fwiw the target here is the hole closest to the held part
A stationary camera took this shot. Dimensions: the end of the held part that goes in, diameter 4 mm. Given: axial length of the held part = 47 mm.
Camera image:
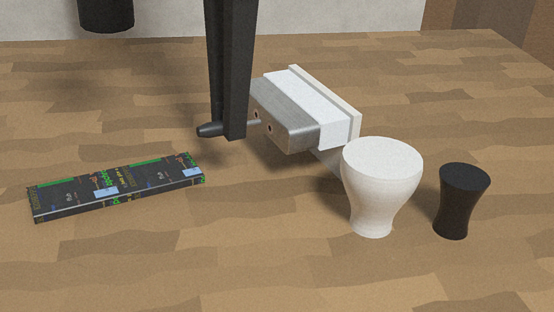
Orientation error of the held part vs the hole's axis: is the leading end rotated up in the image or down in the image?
Down

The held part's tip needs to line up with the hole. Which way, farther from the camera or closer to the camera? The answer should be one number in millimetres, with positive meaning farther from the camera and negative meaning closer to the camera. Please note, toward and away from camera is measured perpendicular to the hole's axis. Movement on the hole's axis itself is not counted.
1.1

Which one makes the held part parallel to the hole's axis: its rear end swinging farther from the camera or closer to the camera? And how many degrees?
Farther, 2.9°

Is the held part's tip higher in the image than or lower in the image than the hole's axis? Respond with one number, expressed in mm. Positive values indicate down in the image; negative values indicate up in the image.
-6.0

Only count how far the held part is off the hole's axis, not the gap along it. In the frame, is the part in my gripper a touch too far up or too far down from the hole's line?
up
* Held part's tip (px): (260, 121)
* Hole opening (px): (269, 128)
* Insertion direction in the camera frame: [0.88, -0.21, 0.42]
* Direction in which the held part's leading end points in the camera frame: [0.87, -0.18, 0.47]
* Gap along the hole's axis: 6.3 mm
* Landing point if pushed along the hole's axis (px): (268, 119)
